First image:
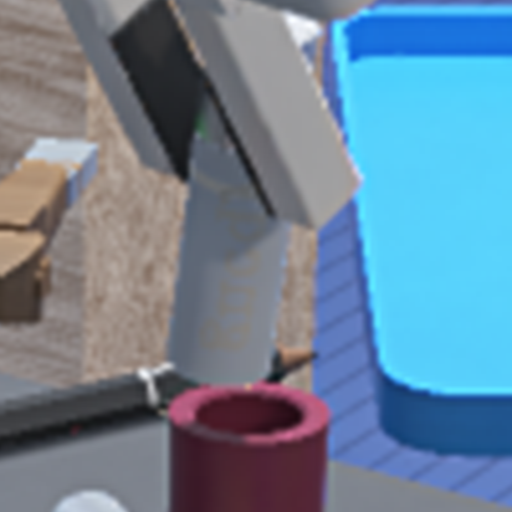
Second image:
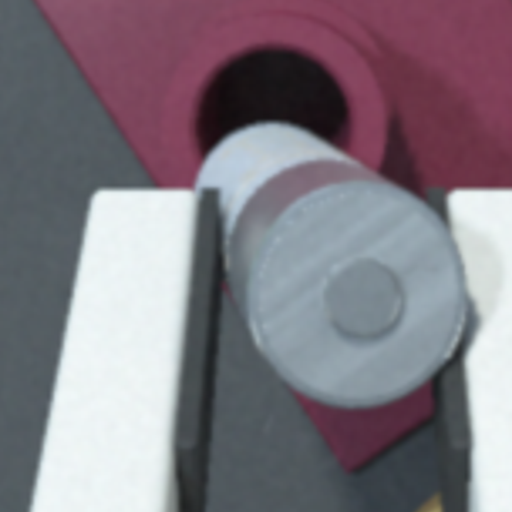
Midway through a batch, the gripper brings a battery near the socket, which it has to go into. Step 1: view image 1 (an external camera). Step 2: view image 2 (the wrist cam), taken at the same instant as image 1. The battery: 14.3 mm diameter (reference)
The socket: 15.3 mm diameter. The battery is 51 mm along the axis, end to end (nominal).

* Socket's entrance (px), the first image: [249, 411]
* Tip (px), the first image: [217, 364]
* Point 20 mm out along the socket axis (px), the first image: [253, 273]
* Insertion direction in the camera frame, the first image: [0.00, 0.89, 0.46]
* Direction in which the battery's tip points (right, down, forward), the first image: [-0.09, 0.83, 0.55]
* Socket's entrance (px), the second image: [273, 127]
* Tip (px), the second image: [270, 202]
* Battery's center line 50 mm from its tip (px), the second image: [359, 294]
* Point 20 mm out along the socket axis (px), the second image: [267, 145]
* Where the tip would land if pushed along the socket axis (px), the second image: [273, 191]
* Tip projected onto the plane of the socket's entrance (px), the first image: [216, 423]
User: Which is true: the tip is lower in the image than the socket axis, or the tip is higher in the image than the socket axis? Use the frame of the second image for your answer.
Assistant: Lower
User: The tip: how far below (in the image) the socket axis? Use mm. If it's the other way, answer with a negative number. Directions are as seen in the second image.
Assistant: 6.2
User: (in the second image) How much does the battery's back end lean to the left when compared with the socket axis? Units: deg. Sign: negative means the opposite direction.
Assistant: -8
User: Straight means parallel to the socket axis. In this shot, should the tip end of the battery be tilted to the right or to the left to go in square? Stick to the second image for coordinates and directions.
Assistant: It should be tilted to the right.
